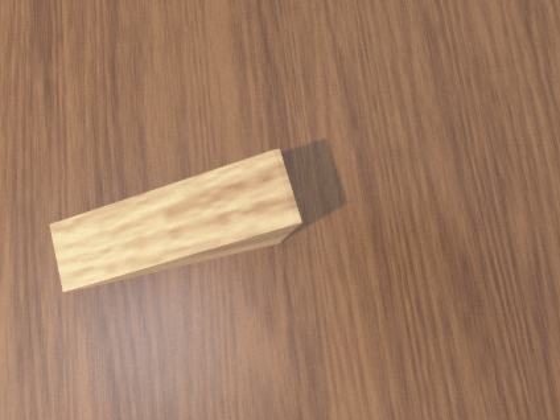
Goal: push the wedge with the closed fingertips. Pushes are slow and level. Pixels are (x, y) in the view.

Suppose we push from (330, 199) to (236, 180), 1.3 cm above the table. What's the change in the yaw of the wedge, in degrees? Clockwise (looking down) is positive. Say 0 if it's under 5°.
-22
